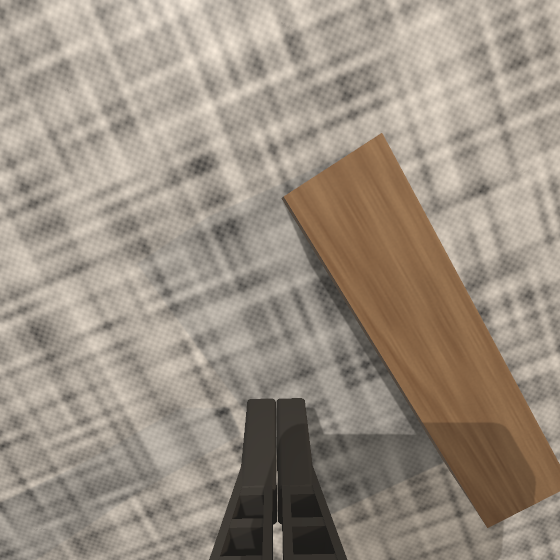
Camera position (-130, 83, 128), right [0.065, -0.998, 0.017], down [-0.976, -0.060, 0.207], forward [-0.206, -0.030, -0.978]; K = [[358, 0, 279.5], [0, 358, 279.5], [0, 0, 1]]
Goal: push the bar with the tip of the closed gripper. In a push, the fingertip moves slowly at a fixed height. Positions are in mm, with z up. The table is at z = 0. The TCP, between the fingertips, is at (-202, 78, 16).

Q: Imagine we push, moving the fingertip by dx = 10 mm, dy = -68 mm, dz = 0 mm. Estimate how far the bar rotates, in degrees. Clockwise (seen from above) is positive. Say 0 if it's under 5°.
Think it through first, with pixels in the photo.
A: The push goes from (276, 414) to (473, 399).
In the photo, it goes mostly right.
The center of mass is at (420, 336).
The push's line passes below the center of mass.
Pushing right, below the center of mass, turns it counterclockwise.
Answer: -24
